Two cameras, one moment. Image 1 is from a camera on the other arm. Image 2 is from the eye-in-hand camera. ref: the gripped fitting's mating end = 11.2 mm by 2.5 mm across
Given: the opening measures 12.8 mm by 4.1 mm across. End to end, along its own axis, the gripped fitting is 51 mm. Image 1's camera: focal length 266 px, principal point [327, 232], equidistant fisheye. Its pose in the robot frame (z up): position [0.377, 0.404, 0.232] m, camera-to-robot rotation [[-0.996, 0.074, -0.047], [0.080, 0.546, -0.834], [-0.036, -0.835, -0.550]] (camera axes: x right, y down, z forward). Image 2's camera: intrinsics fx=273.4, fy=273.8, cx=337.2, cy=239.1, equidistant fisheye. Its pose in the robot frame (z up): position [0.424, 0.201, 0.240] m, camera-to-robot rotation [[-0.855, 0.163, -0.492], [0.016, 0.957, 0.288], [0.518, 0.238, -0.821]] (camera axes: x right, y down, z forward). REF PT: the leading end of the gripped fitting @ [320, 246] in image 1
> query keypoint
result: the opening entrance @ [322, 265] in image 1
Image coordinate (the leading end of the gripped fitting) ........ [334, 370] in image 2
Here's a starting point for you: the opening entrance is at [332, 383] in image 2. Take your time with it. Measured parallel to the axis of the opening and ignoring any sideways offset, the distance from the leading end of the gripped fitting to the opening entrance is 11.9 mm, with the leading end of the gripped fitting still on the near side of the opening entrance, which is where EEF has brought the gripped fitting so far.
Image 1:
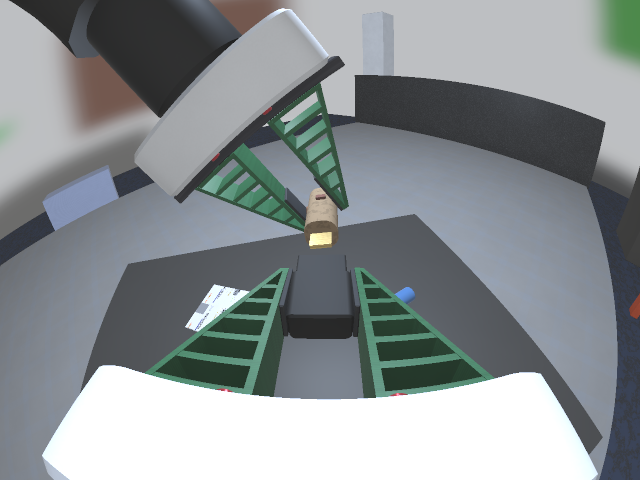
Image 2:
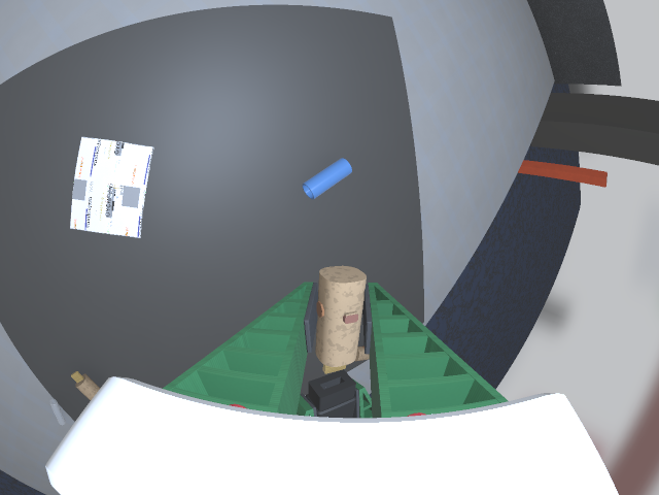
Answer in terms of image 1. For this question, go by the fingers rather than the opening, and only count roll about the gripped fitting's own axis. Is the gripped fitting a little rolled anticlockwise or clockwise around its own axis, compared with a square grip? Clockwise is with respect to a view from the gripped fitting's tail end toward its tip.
Anticlockwise

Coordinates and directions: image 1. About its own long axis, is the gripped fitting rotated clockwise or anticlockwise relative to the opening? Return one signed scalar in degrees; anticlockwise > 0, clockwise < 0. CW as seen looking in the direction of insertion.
-7

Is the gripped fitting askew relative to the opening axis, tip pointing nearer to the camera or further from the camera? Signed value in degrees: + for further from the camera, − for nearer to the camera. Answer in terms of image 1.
-1

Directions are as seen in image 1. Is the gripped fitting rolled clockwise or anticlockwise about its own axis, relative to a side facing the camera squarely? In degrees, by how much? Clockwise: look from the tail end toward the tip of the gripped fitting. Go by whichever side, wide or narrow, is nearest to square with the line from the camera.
11 degrees clockwise

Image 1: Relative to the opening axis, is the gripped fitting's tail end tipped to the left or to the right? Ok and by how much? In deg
1 degree right

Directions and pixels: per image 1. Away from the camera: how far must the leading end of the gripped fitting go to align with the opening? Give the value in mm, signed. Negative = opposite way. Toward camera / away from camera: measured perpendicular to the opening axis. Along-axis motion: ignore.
1.9

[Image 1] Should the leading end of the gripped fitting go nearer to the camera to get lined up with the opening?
No

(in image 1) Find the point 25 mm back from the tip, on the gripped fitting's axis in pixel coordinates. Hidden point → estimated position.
[322, 220]

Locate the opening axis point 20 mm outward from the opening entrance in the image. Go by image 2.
[335, 354]

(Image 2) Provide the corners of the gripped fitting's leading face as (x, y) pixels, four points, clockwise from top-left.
[323, 371], [343, 365], [345, 368], [325, 374]

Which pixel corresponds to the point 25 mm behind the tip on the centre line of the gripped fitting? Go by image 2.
[338, 328]

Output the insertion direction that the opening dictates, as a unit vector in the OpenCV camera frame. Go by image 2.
[-0.08, 0.96, 0.28]

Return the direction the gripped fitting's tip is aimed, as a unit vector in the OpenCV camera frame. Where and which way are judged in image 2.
[-0.07, 0.97, 0.25]

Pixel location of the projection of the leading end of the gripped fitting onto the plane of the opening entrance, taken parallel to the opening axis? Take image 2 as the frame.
[332, 386]

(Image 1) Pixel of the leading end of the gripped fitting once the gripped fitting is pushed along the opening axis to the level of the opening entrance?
[319, 262]
